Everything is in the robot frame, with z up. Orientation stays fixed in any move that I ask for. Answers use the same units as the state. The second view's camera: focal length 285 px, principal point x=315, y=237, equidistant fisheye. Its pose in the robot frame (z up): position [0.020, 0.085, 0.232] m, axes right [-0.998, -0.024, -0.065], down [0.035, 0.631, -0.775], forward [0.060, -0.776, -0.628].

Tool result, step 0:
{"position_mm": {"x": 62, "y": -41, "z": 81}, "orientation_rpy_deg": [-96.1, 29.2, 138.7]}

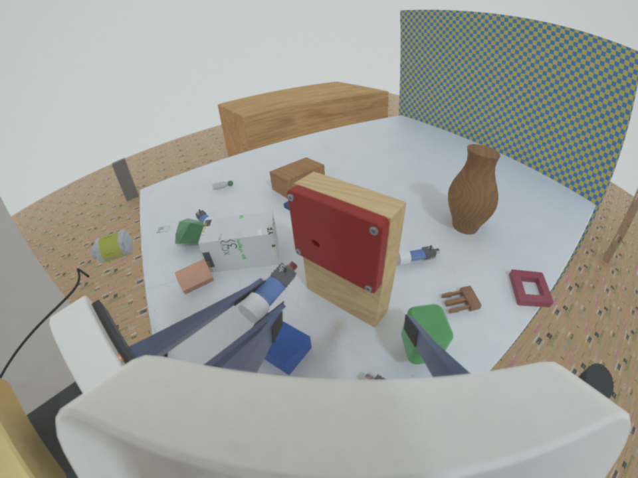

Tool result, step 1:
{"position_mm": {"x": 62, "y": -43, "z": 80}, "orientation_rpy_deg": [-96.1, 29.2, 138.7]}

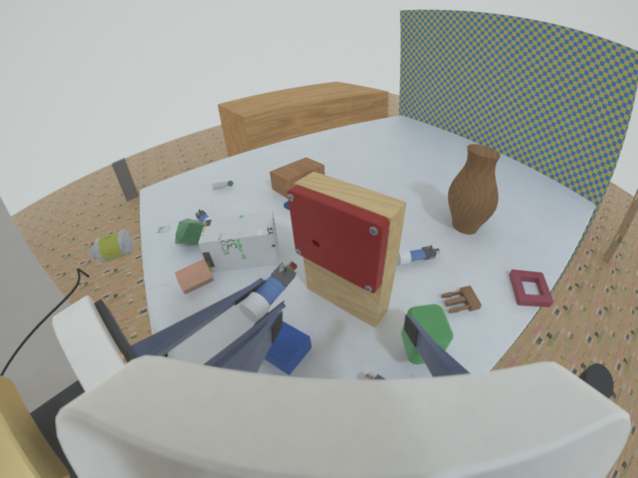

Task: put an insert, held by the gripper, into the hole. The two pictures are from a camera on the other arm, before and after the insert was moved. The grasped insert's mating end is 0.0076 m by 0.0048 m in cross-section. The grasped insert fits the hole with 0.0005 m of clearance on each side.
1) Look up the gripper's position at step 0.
{"x": 62, "y": -41, "z": 81}

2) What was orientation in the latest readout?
[-96.1, 29.2, 138.7]

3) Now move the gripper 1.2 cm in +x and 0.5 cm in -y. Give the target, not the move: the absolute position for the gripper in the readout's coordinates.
{"x": 74, "y": -48, "z": 80}
